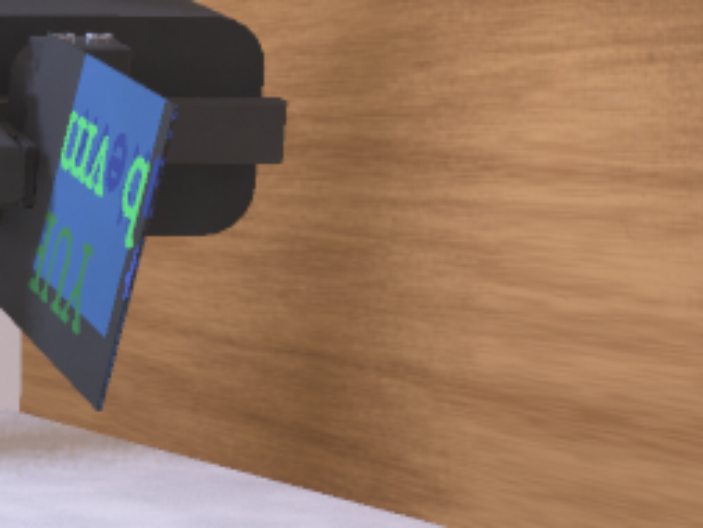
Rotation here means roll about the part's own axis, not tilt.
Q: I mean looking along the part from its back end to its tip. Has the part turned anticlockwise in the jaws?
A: yes
